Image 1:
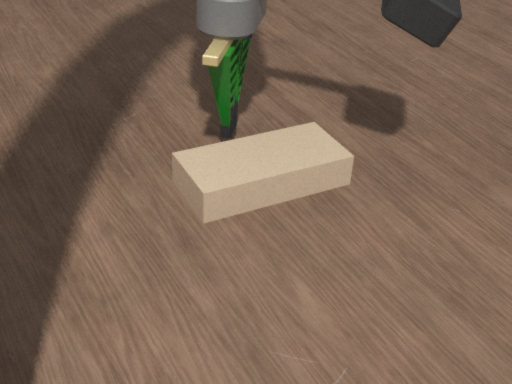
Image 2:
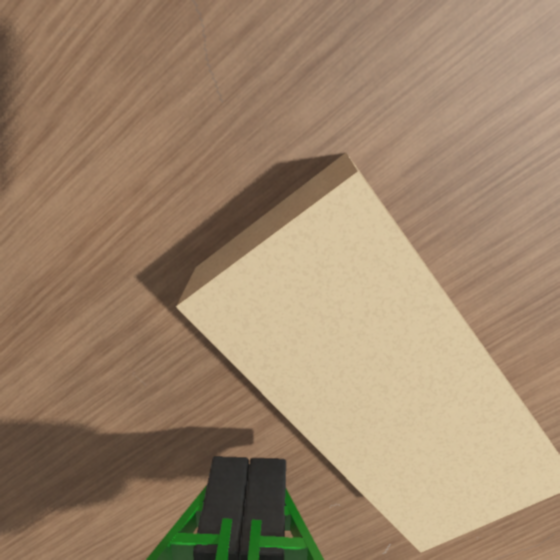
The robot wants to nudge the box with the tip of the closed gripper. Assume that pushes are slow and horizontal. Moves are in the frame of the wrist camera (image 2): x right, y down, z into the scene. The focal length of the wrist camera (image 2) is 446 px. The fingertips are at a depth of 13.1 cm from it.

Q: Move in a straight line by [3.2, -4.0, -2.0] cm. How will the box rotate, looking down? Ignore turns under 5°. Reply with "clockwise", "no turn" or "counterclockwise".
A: clockwise

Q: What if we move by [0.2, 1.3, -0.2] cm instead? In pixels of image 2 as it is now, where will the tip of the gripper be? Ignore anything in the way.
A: [255, 514]
